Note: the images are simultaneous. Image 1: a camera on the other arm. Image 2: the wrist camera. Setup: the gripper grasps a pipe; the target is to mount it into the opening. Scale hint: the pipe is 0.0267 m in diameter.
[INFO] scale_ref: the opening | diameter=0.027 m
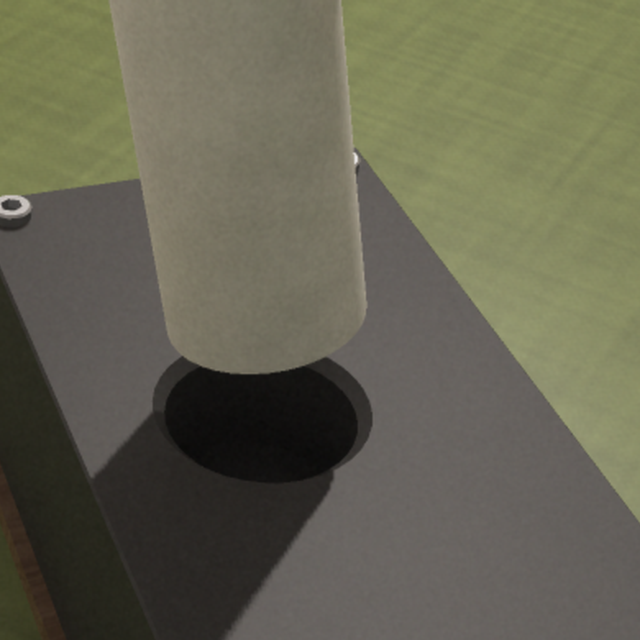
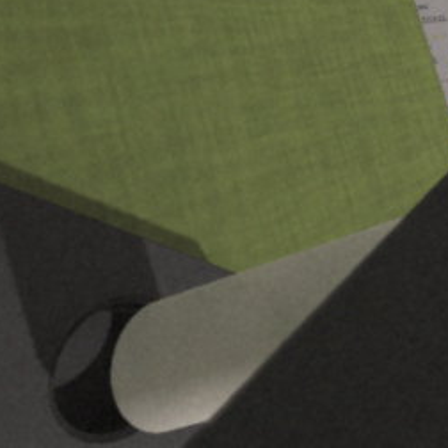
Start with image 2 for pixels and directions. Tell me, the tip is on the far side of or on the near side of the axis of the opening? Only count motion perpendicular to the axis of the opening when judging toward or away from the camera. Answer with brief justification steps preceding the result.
Image 2: tip at (166, 362), opening at (122, 364)
Image 1: tip at (265, 314), opening at (262, 407)
Let g be the gap along the axis, d the offset away from image 2's camera, and s the offset downward in image 2
s ≈ 0.6 mm
In image 2 it looks 8.6 mm out along the axis: 0.46 g + 0.89 d = 8.6
In image 1 it looks 12.3 mm out along the axis: 0.76 g + 0.47 d + 0.45 s = 12.3
Solving: g = 14.5 mm, d = 2.2 mm
=> far side
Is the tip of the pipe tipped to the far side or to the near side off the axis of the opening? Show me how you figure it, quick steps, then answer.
Tip at (166, 362)
30 mm back along its center line: (271, 330)
If it were straight, that would be at (251, 351)
The difference has a component of 21.9 px to the far side
At about 4.17 px/mm, that's 21.9 / 4.17 = 5.3 mm
Its back end leans asin(5.3 / 30) = 10° that way, so its tip points to the near side
=> near side
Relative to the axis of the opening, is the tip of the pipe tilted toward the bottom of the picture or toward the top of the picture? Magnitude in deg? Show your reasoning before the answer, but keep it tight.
Tip at (166, 362)
30 mm back along its center line: (271, 330)
If it were straight, that would be at (251, 351)
The difference has a component of 19.6 px toward the top of the picture
At about 5.41 px/mm, that's 19.6 / 5.41 = 3.6 mm
Its back end leans asin(3.6 / 30) = 7° that way, so its tip points toward the bottom of the picture
=> down, 7°
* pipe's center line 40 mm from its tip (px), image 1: (229, 35)
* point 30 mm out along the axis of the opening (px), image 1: (285, 227)
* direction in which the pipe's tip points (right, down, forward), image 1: [0.17, 0.77, 0.62]
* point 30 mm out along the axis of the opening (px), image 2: (198, 355)
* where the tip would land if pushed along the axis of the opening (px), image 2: (132, 366)
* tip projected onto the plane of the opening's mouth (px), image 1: (255, 396)
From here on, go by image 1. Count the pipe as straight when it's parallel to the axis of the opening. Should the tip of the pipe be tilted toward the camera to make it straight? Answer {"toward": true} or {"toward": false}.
{"toward": false}
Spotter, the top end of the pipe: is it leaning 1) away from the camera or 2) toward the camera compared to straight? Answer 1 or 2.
1
